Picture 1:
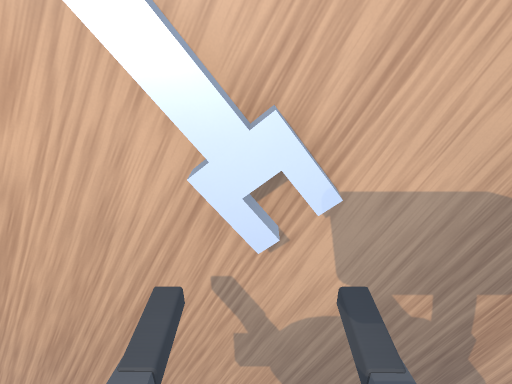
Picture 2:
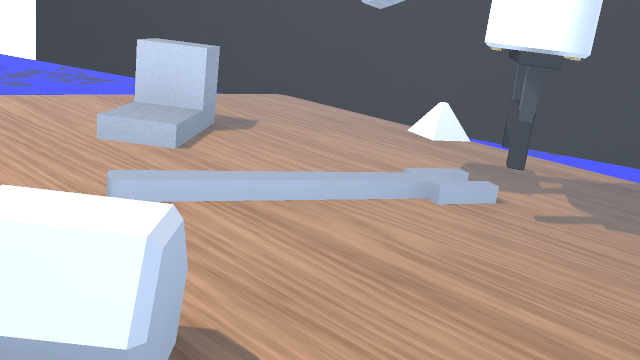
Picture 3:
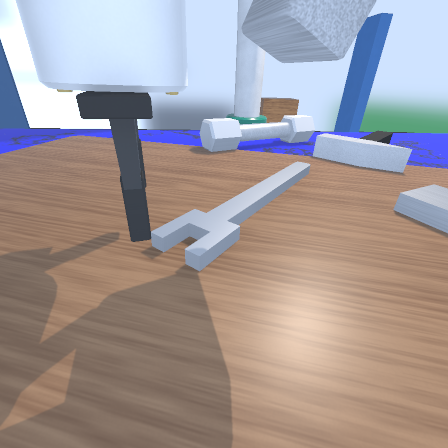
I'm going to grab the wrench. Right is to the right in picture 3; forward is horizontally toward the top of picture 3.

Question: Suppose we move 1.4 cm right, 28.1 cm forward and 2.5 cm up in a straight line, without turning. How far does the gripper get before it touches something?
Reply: All the way
